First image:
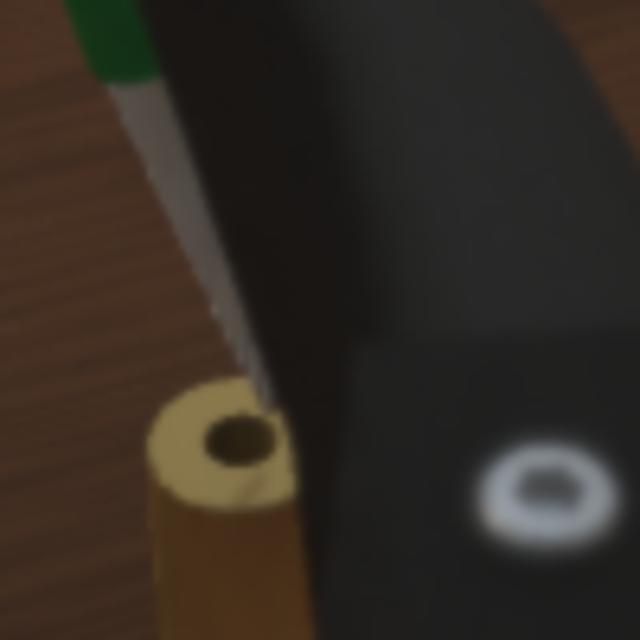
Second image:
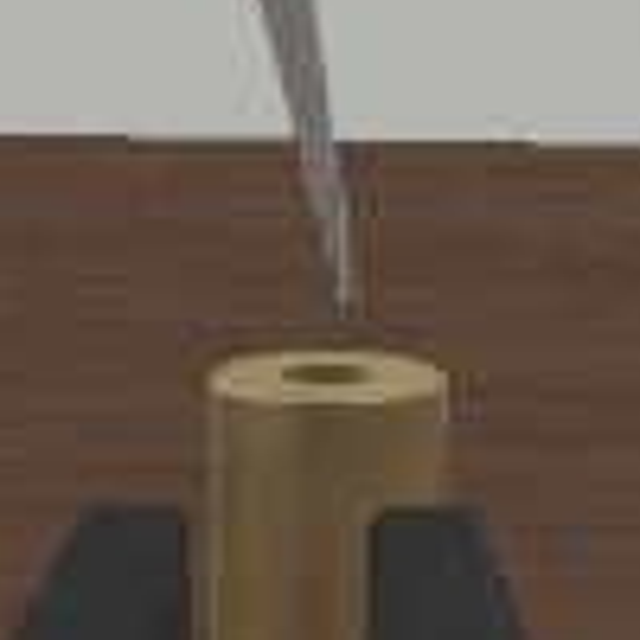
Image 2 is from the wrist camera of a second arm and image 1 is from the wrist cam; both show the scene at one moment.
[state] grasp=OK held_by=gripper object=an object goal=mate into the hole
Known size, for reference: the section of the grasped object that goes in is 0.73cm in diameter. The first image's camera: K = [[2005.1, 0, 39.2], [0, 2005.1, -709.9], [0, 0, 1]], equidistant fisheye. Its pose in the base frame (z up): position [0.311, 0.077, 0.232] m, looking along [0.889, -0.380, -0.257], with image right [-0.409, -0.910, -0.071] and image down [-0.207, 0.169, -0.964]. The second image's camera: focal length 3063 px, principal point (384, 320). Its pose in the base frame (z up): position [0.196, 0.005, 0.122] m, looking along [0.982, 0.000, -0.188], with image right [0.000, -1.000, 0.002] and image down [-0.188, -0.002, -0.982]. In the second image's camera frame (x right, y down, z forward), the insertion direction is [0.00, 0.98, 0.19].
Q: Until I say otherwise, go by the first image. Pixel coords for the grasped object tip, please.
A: (269, 409)
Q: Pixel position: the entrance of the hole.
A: (240, 440)
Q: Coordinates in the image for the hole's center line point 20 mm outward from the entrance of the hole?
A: (237, 307)
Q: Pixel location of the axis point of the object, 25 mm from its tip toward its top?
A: (206, 239)
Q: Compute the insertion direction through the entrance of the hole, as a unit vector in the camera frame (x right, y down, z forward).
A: [0.07, 0.96, 0.26]
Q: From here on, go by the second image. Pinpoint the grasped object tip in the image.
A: (348, 298)
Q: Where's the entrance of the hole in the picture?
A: (327, 374)
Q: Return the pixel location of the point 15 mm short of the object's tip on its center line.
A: (310, 113)
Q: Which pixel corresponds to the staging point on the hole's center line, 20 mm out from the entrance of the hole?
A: (327, 128)
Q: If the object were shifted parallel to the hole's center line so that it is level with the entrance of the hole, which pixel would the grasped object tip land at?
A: (348, 382)
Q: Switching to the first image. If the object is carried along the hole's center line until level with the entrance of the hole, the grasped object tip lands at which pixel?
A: (270, 452)
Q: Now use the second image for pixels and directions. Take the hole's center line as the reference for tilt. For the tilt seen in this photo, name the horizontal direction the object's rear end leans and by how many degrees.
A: Left, 11°
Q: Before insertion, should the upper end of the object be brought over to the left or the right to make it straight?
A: right
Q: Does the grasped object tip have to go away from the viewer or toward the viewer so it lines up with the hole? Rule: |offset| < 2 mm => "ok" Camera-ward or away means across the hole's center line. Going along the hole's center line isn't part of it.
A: away
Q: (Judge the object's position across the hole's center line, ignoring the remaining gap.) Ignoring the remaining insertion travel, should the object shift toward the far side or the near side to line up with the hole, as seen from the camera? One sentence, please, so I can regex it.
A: It should shift toward the far side.
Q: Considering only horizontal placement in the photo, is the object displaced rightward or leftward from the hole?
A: It's displaced rightward.
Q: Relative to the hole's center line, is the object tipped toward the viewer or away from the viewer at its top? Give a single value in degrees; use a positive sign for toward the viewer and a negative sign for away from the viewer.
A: -6
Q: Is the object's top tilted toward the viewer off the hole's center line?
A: no
